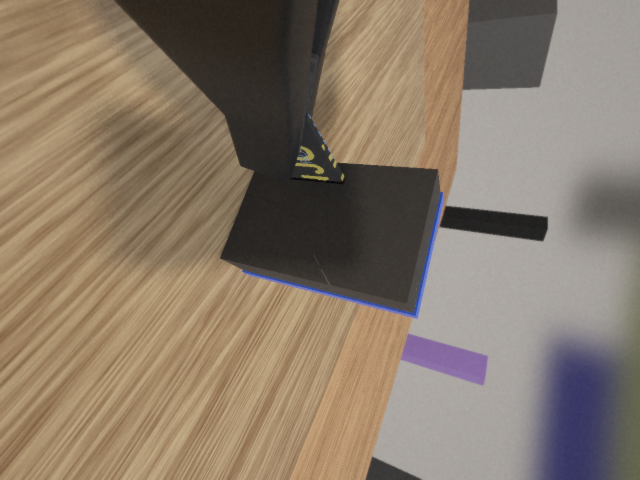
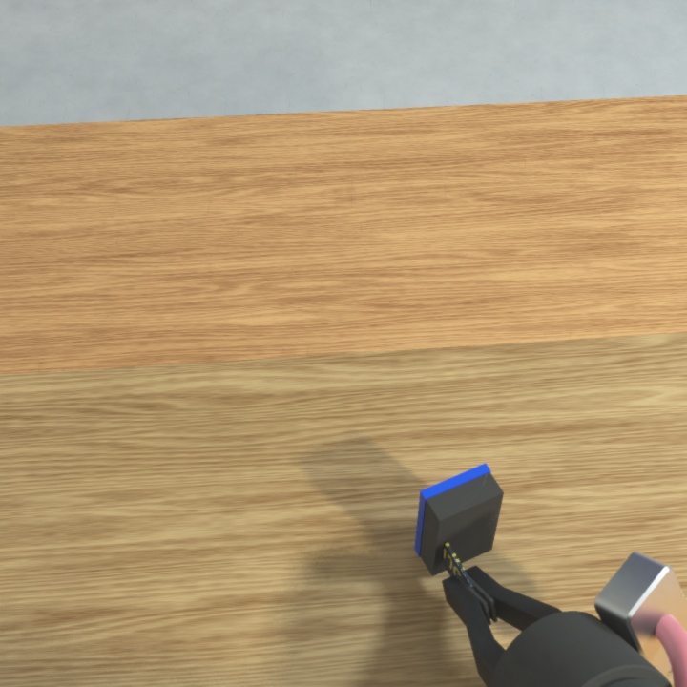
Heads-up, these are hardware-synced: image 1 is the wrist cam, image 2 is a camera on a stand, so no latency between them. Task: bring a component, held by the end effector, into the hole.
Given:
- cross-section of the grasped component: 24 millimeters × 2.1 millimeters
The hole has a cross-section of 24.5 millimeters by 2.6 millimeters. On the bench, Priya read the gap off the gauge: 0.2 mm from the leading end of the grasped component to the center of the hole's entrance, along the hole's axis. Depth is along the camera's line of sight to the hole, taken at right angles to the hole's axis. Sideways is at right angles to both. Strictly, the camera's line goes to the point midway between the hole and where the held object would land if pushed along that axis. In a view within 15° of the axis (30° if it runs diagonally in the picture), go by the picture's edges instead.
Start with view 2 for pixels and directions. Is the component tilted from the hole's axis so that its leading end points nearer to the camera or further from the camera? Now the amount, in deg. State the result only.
0°
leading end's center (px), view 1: [313, 176]
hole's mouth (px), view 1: [312, 177]
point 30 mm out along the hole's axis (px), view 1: [272, 122]
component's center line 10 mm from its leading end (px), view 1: [301, 161]
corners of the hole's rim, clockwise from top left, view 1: [285, 171], [345, 177], [343, 183], [283, 178]
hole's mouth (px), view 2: [444, 551]
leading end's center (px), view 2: [444, 552]
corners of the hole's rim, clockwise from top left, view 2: [444, 542], [448, 540], [445, 560], [441, 562]
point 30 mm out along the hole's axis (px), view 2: [469, 592]
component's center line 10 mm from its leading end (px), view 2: [452, 565]
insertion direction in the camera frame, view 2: [-0.44, -0.70, 0.56]
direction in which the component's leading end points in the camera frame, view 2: [-0.44, -0.70, 0.56]
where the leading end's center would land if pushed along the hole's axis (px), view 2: [444, 551]
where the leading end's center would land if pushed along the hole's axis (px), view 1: [313, 177]
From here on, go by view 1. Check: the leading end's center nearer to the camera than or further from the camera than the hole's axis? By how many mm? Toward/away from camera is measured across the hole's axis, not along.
0.0 mm
